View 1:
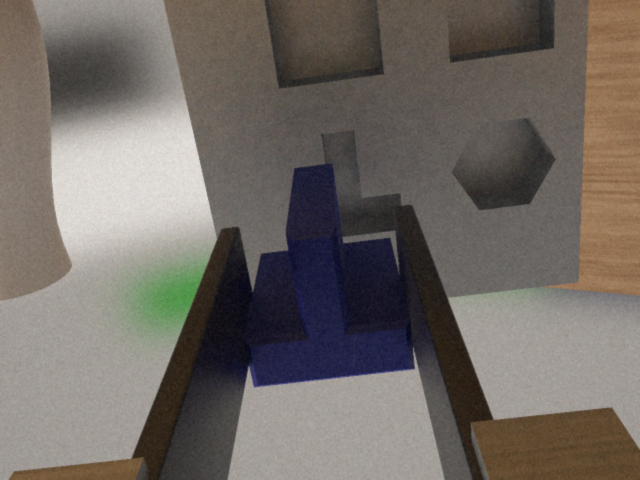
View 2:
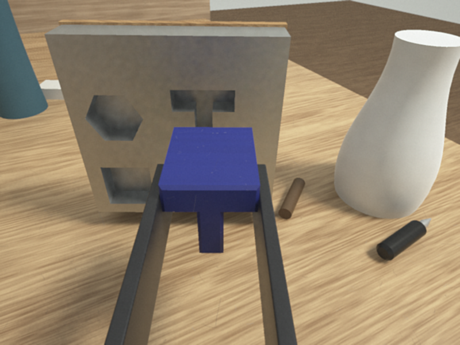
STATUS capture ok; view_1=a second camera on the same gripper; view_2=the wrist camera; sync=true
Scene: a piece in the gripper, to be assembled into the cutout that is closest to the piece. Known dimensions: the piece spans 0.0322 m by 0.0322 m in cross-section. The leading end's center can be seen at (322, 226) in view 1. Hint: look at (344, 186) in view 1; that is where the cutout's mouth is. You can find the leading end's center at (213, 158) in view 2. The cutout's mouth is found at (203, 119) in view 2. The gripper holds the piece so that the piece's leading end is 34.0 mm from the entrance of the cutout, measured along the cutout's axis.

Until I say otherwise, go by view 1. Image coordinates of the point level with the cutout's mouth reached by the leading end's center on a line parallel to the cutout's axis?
(322, 183)
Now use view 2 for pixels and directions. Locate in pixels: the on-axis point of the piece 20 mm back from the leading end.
(212, 186)
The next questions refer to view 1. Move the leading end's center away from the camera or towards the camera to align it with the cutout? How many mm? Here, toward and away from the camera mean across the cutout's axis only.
1 mm away
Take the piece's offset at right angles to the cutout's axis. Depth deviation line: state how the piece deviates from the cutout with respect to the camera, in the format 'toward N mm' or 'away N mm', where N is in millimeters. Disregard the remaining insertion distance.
toward 1 mm
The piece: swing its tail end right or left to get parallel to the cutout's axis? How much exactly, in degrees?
0°
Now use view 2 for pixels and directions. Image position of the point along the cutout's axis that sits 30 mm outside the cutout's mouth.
(200, 150)
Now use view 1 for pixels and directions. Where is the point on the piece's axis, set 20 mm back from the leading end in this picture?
(322, 262)
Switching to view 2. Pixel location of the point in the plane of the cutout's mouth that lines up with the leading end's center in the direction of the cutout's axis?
(215, 122)
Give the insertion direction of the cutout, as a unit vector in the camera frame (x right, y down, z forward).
[-0.01, -0.59, 0.81]
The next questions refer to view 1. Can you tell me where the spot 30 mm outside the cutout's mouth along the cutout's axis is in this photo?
(348, 223)
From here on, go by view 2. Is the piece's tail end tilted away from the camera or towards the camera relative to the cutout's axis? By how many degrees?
0°
